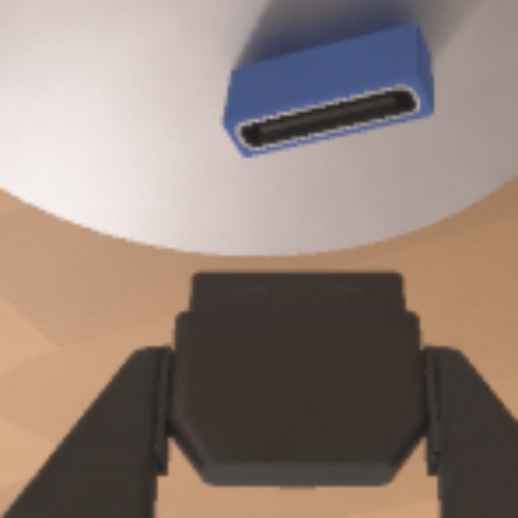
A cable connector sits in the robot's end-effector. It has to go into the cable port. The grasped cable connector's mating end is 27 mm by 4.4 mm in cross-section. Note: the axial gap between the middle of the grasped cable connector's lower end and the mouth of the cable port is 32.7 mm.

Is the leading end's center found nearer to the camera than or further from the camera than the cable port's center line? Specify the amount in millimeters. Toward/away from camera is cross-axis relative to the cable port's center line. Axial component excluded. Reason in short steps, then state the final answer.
Leading end at [297, 280], cable port at [326, 118]
Gap along the axis ≈ 32.7 mm
Pushed straight in, it lands at [315, 100]
Its miss has a component of 16.6 px nearer to the camera
Scale that way ≈ 4.76 px/mm
Offset = 16.6 / 4.76 = 3.5 mm
Final answer: 3.5 mm nearer
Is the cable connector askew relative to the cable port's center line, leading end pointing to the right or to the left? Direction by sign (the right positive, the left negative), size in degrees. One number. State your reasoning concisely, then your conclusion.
Leading end at [297, 280]
20 mm back along its center line: [297, 417]
If it were straight, that would be at [283, 418]
The difference has a component of 13.4 px to the right
At about 8.56 px/mm, that's 13.4 / 8.56 = 1.6 mm
Its back end leans asin(1.6 / 20) = 5° that way, so its leading end points to the left
Final answer: -5
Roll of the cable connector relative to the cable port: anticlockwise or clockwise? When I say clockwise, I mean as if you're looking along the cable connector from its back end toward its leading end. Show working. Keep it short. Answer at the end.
Across its leading end, its midline runs from [191, 280] to [403, 280]
Matched to the cable port, that would run from [202, 304] to [398, 255]
So it's rolled about 23° clockwise
Final answer: Clockwise
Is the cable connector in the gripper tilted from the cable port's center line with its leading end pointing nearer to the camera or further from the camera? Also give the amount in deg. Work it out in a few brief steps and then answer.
If it were straight, the cable connector would be seen about 54° from end-on
It's seen about 53° from end-on
Its back end leans 54 - 53 = 1° nearer to the camera, so its leading end points further from the camera
Final answer: 1° further
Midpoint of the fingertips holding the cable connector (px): [297, 357]
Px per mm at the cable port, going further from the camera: 4.7
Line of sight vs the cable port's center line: 46°
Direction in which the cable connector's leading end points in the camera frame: [0.00, -0.76, 0.64]
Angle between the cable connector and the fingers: 0°
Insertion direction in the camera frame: [0.08, -0.77, 0.63]
